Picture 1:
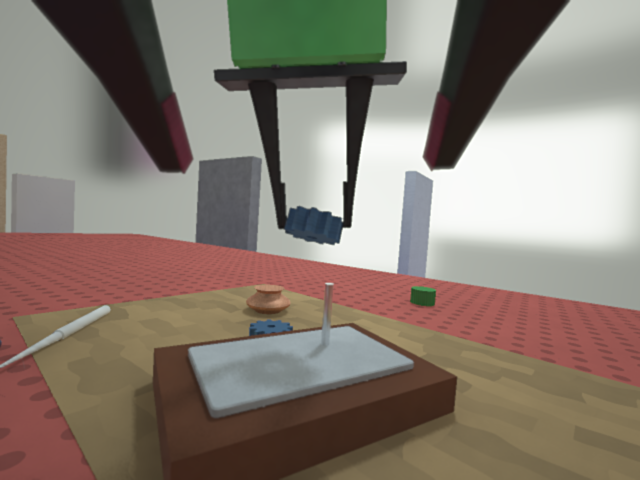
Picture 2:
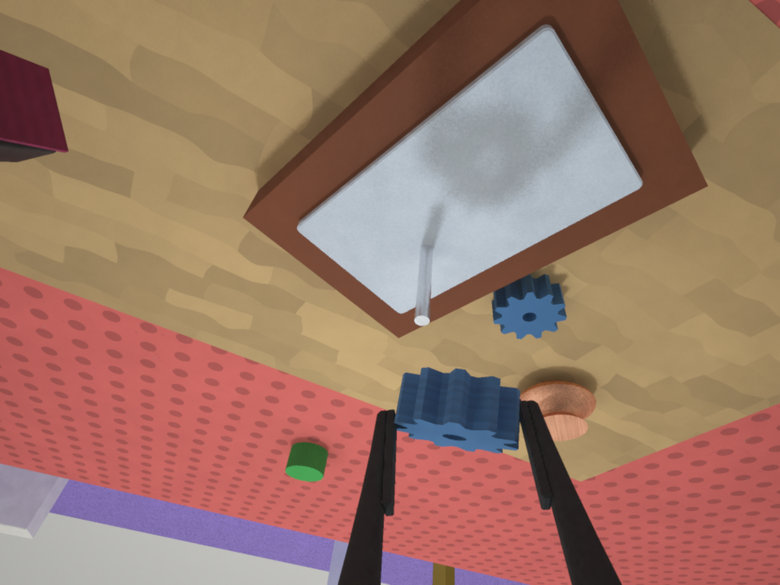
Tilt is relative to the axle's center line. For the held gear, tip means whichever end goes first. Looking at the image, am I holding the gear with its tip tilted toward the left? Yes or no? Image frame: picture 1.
Yes

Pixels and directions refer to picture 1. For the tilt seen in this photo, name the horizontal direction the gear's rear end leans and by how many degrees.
Right, 8°

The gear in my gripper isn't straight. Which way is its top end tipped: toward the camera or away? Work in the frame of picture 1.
Away from the camera.

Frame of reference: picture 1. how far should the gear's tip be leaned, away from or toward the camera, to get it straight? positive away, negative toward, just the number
+15°

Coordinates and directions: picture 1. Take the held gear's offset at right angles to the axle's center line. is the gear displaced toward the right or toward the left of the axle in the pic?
toward the left

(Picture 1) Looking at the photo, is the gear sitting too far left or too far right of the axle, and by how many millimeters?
Too far left, 12.5 mm
